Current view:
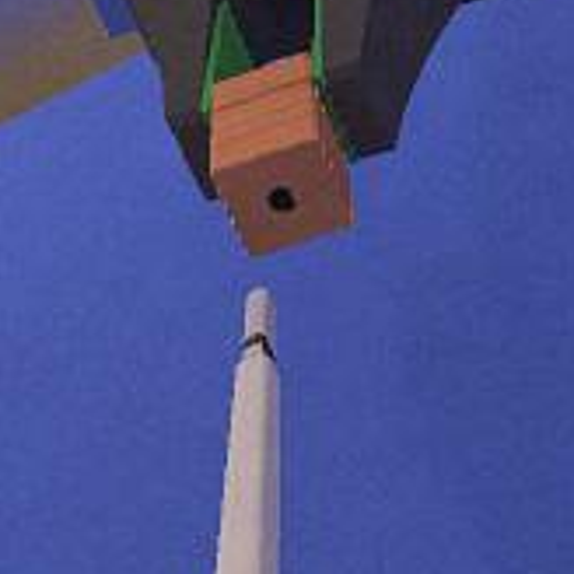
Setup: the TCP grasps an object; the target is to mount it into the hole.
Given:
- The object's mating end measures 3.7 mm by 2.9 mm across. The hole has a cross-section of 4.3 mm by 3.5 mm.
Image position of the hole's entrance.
(283, 199)
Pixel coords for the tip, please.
(262, 301)
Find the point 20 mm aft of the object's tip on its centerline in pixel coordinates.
(256, 420)
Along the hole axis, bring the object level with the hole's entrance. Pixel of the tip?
(257, 175)
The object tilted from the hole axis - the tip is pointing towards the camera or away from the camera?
away
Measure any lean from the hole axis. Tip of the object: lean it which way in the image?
Left
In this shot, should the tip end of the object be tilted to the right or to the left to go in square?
It should be tilted to the left.
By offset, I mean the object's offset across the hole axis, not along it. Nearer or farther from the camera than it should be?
nearer
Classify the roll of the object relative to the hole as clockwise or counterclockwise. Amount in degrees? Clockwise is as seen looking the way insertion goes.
Hard to tell from this view: probably between 25° clockwise and 12° counterclockwise. A closer look or another angle would help.
